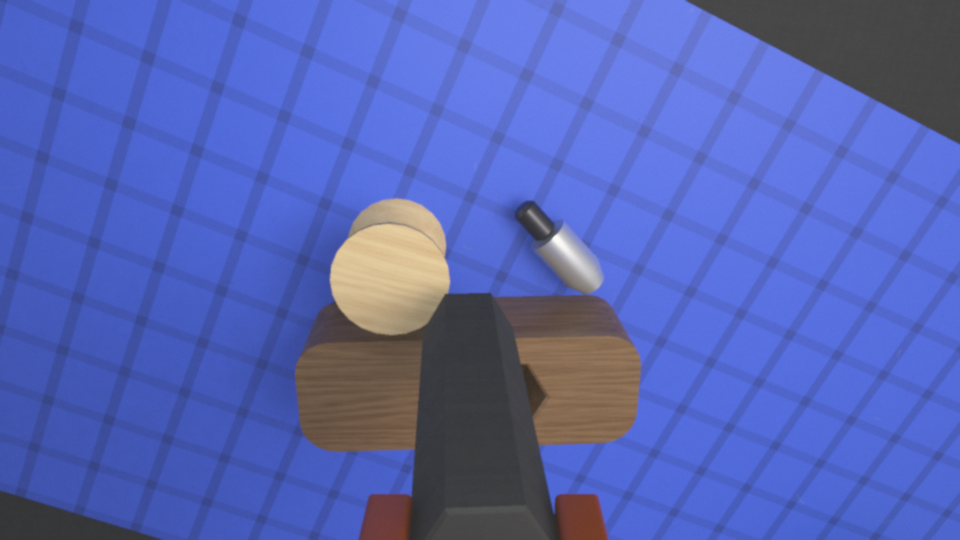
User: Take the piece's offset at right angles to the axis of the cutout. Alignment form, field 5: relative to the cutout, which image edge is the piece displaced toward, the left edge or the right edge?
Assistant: Left edge
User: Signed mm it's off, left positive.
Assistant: 9.1 mm
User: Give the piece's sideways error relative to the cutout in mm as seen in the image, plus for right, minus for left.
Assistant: -9.1 mm
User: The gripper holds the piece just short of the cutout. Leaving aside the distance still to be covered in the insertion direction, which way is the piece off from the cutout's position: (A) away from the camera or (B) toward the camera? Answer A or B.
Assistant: B
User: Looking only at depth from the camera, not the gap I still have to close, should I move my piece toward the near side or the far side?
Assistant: Toward the far side.
